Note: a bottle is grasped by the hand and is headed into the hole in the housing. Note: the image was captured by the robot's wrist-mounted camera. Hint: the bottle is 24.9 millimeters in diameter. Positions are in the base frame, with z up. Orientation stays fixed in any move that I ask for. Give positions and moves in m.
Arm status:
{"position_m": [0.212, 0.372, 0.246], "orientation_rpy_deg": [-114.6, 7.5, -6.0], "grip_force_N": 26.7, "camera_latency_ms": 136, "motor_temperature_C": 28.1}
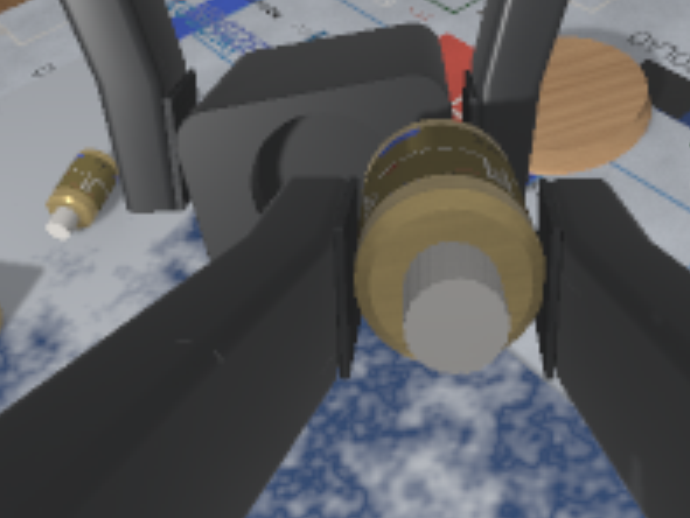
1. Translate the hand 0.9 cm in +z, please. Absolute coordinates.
[0.212, 0.372, 0.255]
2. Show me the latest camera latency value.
136 ms
